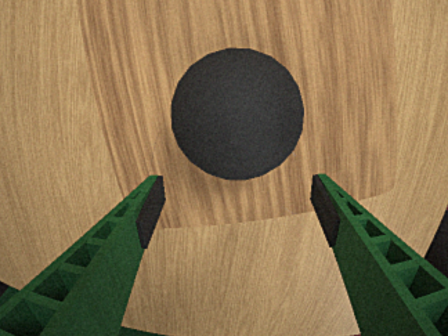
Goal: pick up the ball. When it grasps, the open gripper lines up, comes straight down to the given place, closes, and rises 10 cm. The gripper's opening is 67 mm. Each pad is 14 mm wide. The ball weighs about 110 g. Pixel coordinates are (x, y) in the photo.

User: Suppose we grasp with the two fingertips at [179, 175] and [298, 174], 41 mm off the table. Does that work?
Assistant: No
